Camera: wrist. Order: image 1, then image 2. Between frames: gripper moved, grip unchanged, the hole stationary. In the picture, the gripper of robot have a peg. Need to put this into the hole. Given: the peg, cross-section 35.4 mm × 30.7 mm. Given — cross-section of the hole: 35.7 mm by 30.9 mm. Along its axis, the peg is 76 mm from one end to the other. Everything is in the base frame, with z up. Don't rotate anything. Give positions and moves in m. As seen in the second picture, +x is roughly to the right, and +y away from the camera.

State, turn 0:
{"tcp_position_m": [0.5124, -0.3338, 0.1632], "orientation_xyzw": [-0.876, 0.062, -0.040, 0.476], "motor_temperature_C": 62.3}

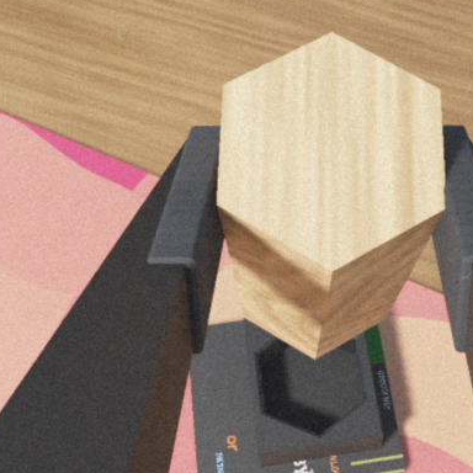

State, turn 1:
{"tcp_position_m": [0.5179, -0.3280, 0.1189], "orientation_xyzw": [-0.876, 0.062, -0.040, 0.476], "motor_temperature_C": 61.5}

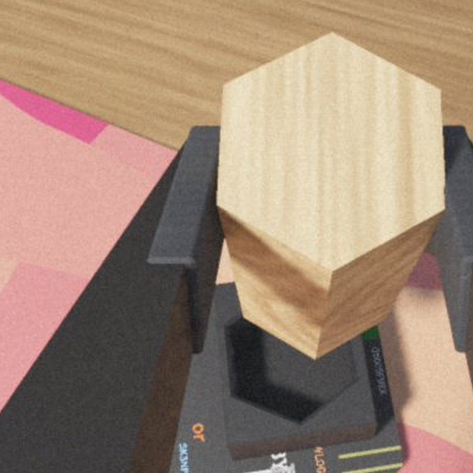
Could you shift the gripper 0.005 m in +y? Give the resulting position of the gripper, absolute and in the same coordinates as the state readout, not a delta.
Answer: [0.5179, -0.3230, 0.1189]
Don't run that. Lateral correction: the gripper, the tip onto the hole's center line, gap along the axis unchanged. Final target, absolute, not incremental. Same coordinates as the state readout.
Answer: [0.5111, -0.3315, 0.1189]
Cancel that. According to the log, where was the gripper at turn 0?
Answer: [0.5124, -0.3338, 0.1632]
